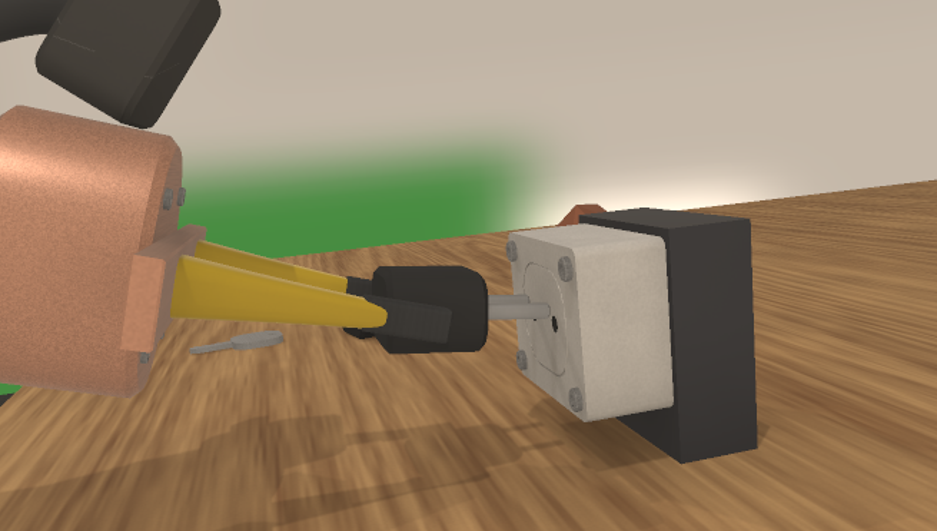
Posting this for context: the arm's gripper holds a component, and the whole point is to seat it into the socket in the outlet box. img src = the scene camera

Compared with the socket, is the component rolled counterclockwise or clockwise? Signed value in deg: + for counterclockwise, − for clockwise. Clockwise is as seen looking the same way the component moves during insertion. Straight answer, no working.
1

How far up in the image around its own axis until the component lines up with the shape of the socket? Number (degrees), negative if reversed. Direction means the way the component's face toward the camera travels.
-1

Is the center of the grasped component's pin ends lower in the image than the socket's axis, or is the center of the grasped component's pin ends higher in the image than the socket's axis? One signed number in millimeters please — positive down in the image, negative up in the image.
-4

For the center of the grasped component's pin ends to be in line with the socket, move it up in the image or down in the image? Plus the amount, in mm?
down, 4 mm

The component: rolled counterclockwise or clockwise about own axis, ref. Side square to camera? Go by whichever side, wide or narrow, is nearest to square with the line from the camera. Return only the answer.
clockwise

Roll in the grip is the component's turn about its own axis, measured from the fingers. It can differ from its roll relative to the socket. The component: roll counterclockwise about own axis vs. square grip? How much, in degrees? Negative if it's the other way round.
0

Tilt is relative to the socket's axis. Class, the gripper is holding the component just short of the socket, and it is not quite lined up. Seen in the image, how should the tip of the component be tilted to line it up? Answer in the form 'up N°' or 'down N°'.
up 7°

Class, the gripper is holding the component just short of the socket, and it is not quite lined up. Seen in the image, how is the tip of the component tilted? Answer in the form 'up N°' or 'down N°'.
down 7°
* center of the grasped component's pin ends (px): [537, 306]
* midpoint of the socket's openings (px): [544, 318]
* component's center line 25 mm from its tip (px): [451, 307]
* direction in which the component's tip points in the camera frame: [0.96, -0.03, 0.28]
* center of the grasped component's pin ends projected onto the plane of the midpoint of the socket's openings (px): [543, 305]
